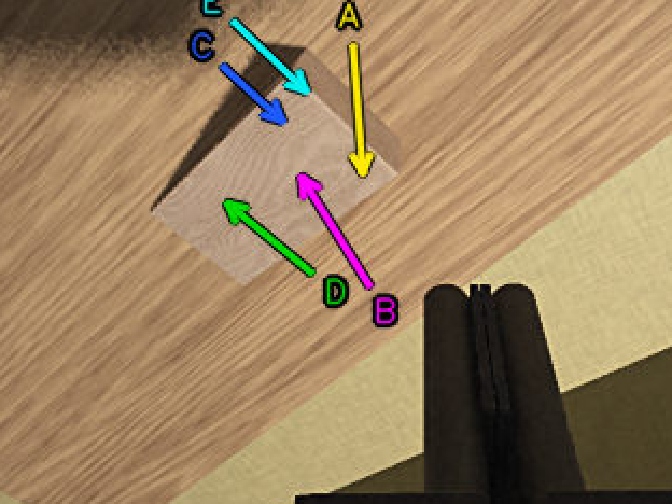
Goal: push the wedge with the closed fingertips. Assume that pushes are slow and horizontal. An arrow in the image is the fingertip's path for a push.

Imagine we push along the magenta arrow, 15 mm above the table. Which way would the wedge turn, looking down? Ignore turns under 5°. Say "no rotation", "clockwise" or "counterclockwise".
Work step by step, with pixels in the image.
The push goes from (369, 285) to (301, 177).
In the image, it goes mostly up.
The center of mass is at (290, 165).
The push's line passes through the center of mass.
Pushing up, through the center of mass, slides it with almost no turn.
Answer: no rotation
